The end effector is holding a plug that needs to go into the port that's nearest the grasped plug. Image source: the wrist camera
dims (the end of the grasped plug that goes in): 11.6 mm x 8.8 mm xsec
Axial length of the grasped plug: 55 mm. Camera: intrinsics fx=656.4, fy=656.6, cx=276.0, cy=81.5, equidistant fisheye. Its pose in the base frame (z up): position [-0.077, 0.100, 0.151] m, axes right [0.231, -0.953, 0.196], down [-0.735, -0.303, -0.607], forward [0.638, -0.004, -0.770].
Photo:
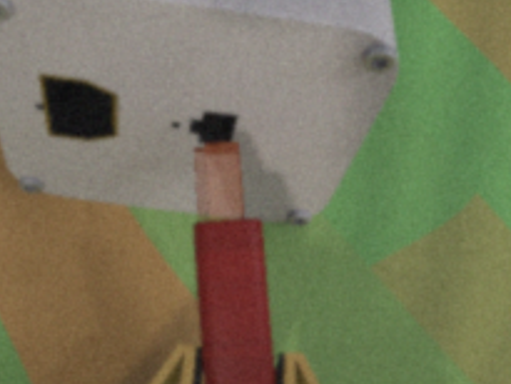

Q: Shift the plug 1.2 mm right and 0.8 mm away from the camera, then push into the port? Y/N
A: No. That move goes the wrong way. Swing the plug's back end 8 deg left and 21 deg towards the camera, pivoting on its tip. Twist it 7 deg clockwise, as seen from its back end. Move the plug 1.2 mm left and 0.8 mm away from the camera. Then slide it straight in.
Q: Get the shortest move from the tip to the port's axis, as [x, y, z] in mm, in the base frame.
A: [-0.2, 1.1, -0.9]
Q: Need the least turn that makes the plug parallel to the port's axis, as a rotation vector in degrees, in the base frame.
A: [-4, 19, -10]
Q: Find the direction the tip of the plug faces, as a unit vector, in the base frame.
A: [0.87, 0.37, 0.34]
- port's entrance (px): (217, 129)
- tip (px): (221, 148)
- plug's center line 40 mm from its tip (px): (237, 350)
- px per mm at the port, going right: 4.9
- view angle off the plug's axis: 78 deg
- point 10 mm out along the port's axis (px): (214, 171)
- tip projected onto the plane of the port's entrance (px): (223, 127)
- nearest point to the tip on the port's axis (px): (215, 150)
